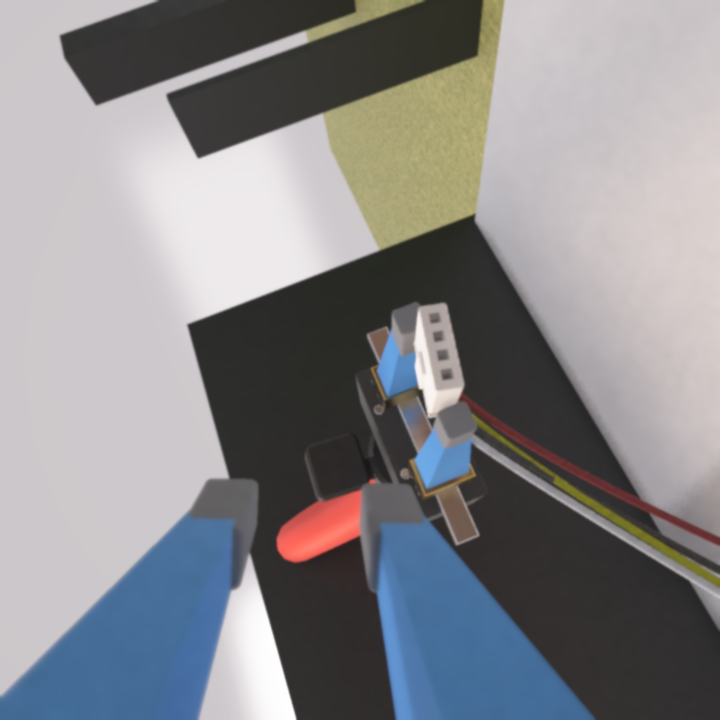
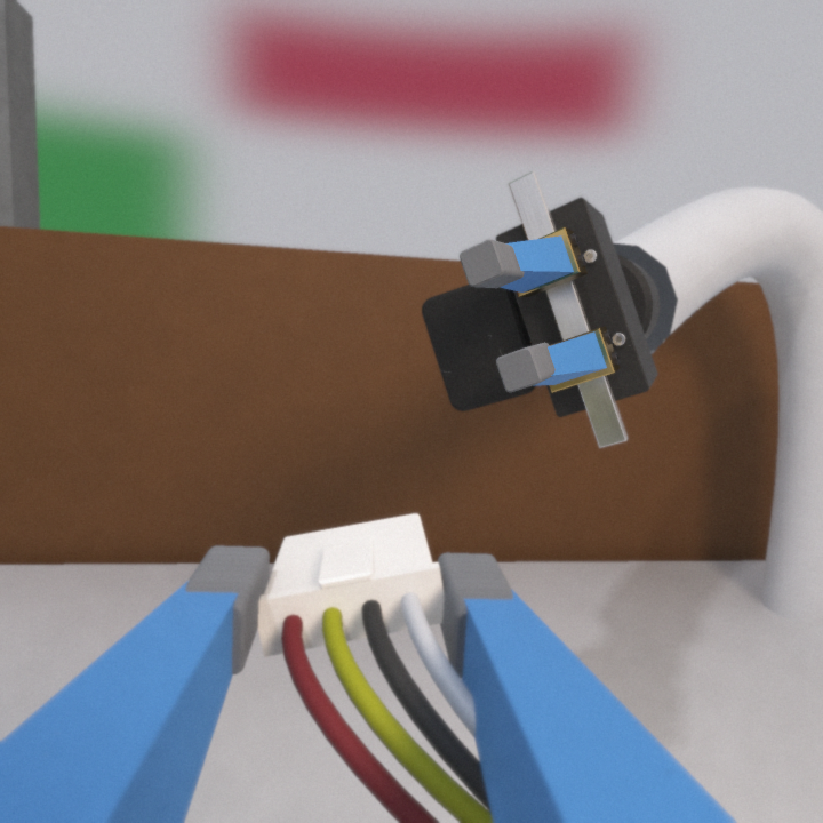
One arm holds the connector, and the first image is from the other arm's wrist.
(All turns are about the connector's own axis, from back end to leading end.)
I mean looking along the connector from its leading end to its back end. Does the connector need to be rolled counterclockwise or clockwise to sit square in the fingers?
Counterclockwise
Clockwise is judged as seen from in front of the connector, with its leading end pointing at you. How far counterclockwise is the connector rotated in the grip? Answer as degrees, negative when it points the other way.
-12.8
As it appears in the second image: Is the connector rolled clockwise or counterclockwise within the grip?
Counterclockwise
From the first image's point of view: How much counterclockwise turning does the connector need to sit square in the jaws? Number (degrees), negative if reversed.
12.8
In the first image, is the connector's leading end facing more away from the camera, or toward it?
Toward
